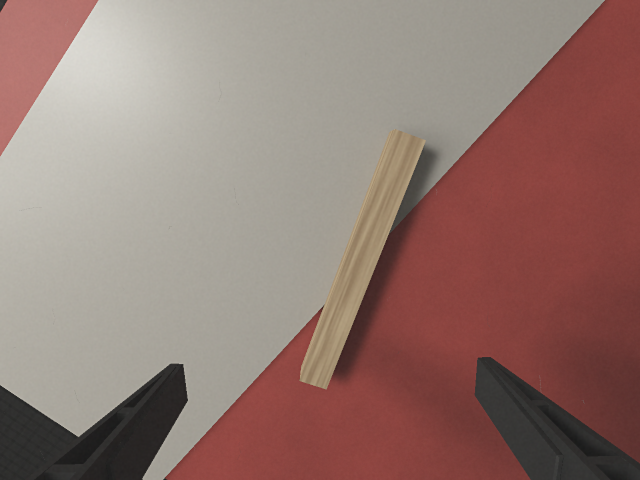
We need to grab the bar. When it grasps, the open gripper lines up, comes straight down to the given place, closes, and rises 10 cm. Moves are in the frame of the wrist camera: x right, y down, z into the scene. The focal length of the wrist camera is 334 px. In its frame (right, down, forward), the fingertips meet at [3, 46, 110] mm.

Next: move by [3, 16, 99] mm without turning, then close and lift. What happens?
It's held firmly, and lifts cleanly.

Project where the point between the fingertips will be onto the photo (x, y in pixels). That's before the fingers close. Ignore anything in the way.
[330, 339]

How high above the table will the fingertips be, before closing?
5 mm

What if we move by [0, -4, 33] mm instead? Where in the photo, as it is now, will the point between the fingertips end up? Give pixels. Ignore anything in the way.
[327, 337]

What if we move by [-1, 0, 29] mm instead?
[325, 350]

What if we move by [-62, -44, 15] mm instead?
[161, 243]

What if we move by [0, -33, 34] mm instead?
[327, 268]

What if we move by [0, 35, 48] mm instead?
[326, 412]

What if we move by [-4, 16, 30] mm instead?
[317, 386]

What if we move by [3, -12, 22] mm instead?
[335, 324]

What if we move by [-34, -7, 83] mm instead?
[266, 307]
